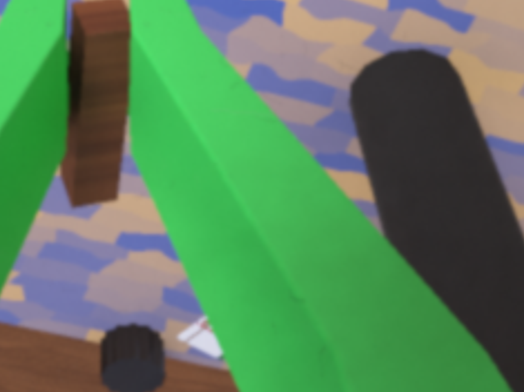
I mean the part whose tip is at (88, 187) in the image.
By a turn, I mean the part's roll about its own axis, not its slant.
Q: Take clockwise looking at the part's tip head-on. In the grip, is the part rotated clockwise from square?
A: Yes
